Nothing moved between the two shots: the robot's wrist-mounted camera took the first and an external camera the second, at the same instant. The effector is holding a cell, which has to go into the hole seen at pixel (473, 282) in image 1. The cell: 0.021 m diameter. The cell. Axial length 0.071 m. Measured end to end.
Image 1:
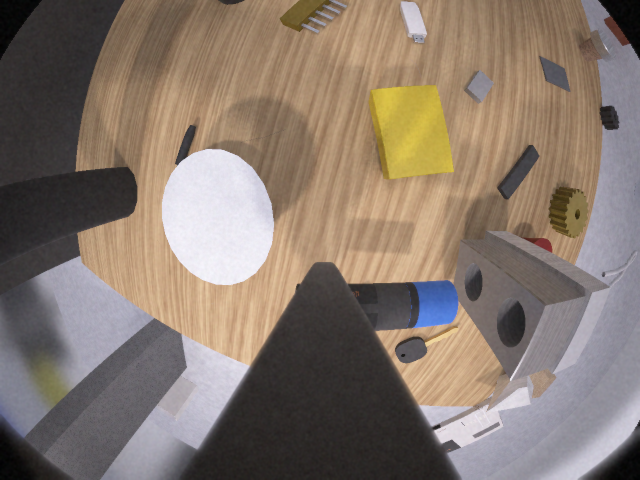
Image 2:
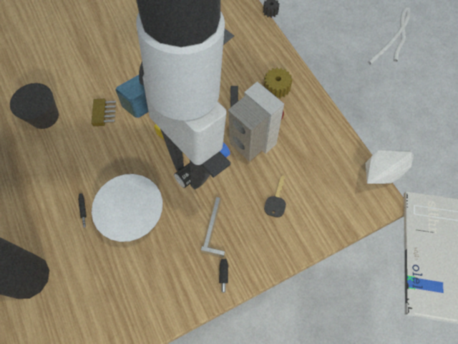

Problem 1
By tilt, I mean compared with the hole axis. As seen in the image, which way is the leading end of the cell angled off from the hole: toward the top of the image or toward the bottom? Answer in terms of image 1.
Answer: top
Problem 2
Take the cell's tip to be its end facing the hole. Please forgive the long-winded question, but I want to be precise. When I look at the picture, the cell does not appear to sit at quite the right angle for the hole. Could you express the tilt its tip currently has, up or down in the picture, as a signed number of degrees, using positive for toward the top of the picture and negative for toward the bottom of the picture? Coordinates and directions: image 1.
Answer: +2°
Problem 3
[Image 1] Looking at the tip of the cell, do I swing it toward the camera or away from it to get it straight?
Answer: Toward
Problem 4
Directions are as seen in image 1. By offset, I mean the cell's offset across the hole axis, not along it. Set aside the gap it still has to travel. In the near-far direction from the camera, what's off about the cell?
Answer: It's too near the camera.
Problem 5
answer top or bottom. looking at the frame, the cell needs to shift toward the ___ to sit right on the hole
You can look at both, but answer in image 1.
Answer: top
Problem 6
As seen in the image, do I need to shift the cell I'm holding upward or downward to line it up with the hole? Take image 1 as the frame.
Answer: upward
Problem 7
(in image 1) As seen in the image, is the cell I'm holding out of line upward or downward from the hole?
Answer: downward
